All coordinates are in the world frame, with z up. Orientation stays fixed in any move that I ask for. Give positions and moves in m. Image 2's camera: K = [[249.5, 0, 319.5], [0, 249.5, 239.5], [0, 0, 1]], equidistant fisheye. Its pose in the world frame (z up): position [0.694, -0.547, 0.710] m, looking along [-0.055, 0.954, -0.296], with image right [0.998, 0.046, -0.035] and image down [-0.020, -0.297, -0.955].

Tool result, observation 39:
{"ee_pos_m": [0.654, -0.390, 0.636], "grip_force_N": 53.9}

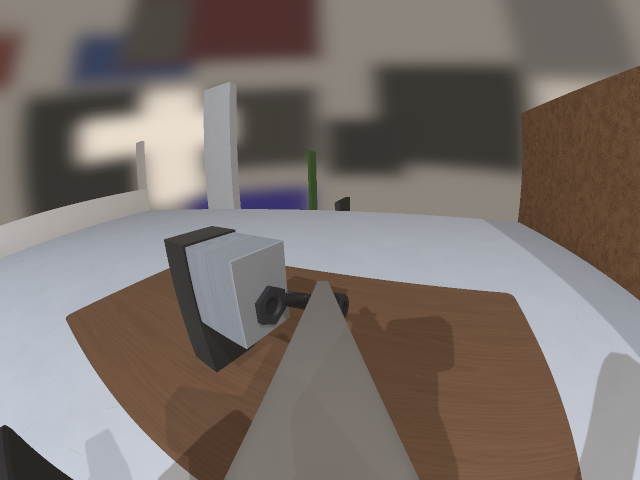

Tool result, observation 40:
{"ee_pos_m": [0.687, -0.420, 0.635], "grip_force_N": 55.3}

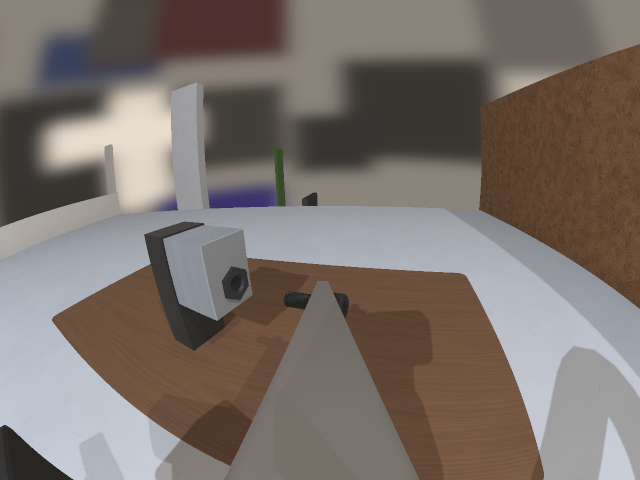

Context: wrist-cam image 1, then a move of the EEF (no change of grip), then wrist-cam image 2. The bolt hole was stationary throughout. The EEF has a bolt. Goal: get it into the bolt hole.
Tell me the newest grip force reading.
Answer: 55.3 N

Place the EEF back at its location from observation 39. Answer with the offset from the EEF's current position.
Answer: [-0.033, 0.030, 0.001]

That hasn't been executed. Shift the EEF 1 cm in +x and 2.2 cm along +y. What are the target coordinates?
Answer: [0.697, -0.398, 0.635]

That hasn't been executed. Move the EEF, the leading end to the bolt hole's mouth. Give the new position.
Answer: [0.648, -0.402, 0.635]
